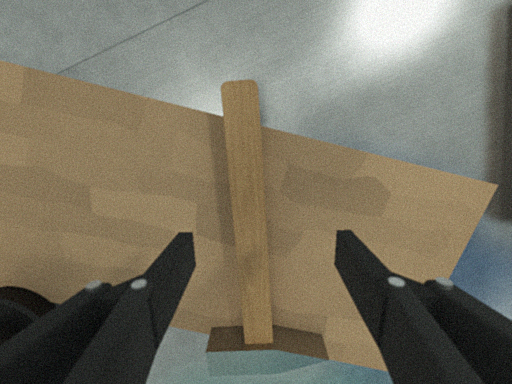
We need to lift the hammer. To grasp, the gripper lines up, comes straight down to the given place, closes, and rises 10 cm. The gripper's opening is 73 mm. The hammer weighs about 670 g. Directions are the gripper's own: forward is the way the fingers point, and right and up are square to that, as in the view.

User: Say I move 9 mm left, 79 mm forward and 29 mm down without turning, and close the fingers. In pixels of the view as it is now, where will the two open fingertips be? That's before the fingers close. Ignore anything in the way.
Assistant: (210, 234) and (295, 233)

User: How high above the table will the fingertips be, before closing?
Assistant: 13 mm

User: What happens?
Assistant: It swings in the fingers, since they grip too far from its center of mass.

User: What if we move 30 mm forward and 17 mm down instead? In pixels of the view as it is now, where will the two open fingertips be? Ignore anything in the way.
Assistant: (208, 249) and (320, 248)

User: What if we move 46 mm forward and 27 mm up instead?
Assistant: (208, 178) and (317, 176)

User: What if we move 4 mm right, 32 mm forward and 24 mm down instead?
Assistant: (215, 257) and (324, 256)

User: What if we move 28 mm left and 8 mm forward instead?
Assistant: (148, 242) and (279, 241)

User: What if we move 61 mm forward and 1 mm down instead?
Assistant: (215, 210) and (311, 209)

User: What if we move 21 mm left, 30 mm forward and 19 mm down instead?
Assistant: (177, 252) and (288, 250)

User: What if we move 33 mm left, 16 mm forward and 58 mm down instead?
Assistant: (158, 317) and (270, 317)
